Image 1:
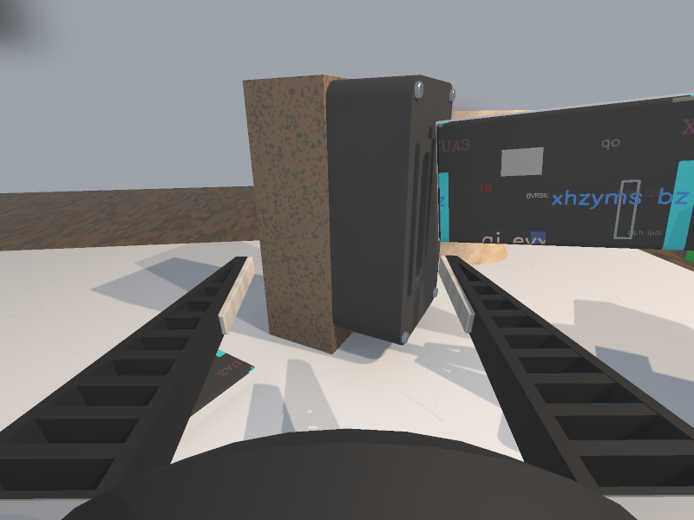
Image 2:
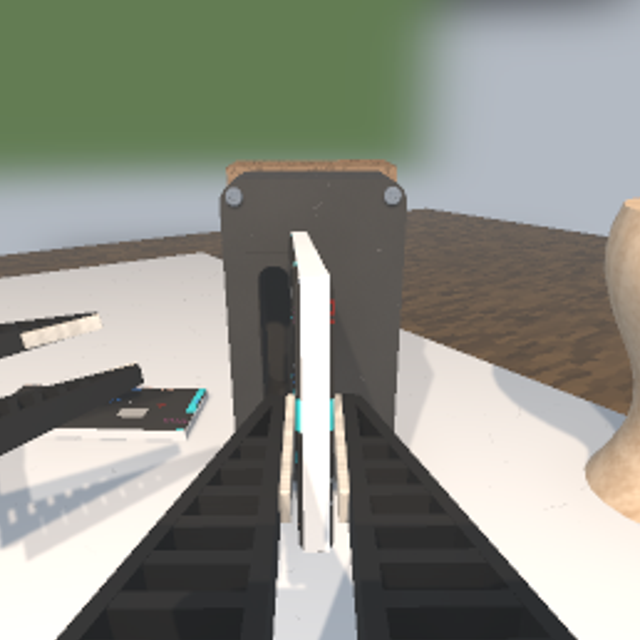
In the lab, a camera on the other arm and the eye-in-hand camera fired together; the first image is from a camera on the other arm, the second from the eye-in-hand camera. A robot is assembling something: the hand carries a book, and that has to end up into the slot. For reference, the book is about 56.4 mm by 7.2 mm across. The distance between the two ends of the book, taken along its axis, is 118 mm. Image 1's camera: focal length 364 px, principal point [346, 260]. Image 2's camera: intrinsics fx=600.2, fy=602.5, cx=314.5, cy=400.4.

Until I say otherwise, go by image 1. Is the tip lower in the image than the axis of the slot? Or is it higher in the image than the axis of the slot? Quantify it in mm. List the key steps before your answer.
Tip at [438, 184], slot at [422, 219]
Gap along the axis ≈ 3.7 mm
Pushed straight in, it lands at [430, 183]
Its miss has a component of 36.1 px toward the top of the picture
Scale that way ≈ 2.13 px/mm
Offset = 36.1 / 2.13 = 16.9 mm
=> higher, 16.9 mm
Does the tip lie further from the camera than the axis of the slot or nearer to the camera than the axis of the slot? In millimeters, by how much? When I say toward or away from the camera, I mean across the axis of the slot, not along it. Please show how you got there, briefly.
Image 1: tip at [438, 184], slot at [422, 219]
Image 2: tip at [300, 310], slot at [276, 345]
Let g be the gap along the axis, d the offset away from image 1's camera, and s the offset downward in image 1
s ≈ -17.0 mm
In image 1 it looks 4.9 mm out along the axis: 0.96 g + 0.27 d + 0.01 s = 4.9
In image 2 it looks 7.4 mm across the axis (right is positive): 1.0 d - 0.09 s = 7.4
Solving: g = 3.6 mm, d = 5.9 mm
=> further, 5.9 mm
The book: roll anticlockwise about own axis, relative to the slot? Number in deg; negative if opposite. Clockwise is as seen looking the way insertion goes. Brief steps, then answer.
Across its tip, its midline runs from [437, 123] to [439, 239]
Matched to the slot, that would run from [437, 123] to [439, 239]
So it's rolled about 0°
=> 0
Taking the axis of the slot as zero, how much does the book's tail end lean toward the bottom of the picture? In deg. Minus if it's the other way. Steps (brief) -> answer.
Tip at [438, 184]
50 mm back along its center line: [560, 180]
If it were straight, that would be at [558, 193]
The difference has a component of 13.2 px toward the top of the picture
At about 2.49 px/mm, that's 13.2 / 2.49 = 5.3 mm
Its tail end leans asin(5.3 / 50) = 6° that way, so its tip points toward the bottom of the picture
=> -6
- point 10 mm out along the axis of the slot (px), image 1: [444, 221]
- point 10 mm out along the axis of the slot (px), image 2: [275, 354]
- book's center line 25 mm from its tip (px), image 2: [302, 324]
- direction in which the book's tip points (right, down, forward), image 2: [-0.05, -0.33, 0.94]
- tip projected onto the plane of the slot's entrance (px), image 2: [300, 307]
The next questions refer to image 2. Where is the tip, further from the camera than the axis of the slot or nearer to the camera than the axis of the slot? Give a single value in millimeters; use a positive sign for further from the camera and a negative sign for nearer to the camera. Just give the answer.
-16.0
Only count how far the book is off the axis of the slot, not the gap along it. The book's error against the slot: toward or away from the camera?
Toward
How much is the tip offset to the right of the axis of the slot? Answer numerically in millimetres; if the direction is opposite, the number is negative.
8.2
